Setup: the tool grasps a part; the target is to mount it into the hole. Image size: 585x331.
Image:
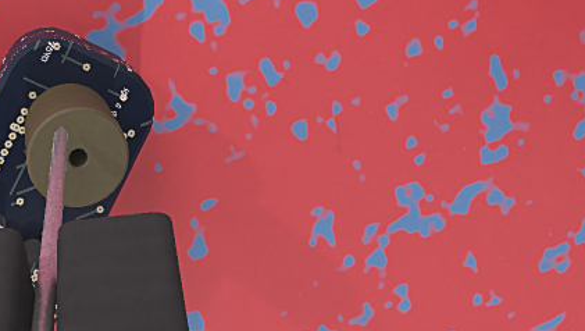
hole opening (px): (78, 158)
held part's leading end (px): (61, 126)
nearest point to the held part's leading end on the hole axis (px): (79, 161)
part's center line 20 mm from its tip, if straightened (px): (74, 175)
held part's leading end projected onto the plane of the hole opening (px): (61, 123)
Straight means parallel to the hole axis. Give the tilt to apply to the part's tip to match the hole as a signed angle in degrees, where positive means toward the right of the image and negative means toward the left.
-8°
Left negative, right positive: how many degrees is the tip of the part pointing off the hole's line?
8°
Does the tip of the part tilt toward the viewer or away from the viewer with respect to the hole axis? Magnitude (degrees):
8 degrees toward
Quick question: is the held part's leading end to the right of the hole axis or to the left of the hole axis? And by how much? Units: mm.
1 mm left
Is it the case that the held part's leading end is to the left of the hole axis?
yes
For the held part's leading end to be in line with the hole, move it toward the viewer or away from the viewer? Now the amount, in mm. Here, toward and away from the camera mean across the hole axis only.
5 mm away
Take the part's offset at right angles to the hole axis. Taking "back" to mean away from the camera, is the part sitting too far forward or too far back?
too far forward
